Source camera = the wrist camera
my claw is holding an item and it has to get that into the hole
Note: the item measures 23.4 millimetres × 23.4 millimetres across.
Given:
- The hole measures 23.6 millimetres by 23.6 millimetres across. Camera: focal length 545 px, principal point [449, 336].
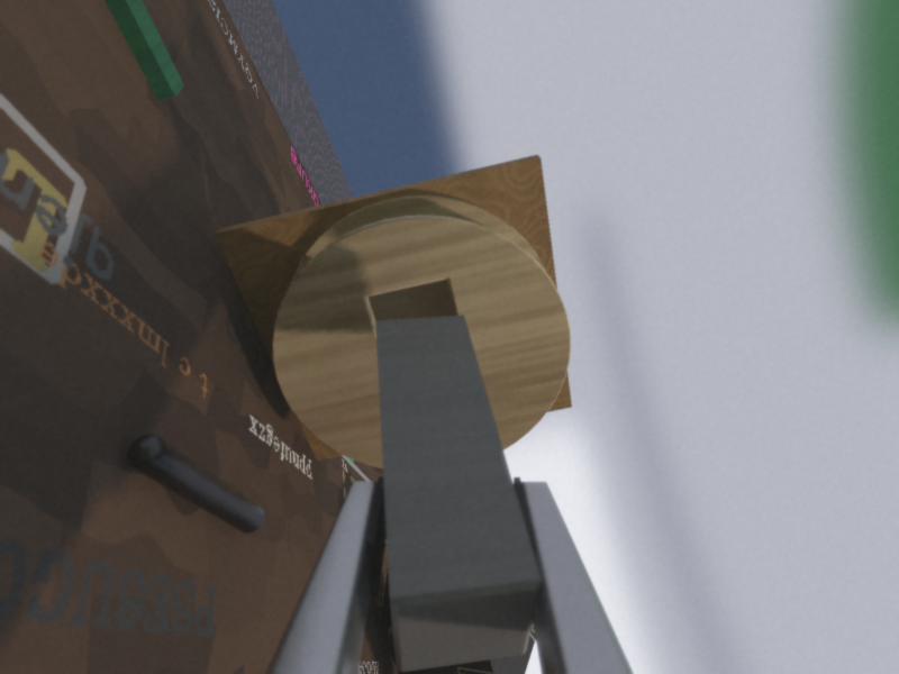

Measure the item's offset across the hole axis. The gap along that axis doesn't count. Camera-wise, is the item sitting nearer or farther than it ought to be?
farther
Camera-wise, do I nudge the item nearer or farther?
nearer
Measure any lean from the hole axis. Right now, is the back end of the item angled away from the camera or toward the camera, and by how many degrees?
Away from the camera, 6.3 degrees
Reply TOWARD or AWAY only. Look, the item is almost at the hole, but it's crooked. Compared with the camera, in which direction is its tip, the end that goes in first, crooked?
TOWARD
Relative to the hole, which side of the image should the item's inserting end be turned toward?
Right
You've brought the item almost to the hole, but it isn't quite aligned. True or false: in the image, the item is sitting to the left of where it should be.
False
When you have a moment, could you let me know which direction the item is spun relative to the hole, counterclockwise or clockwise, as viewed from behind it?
Clockwise
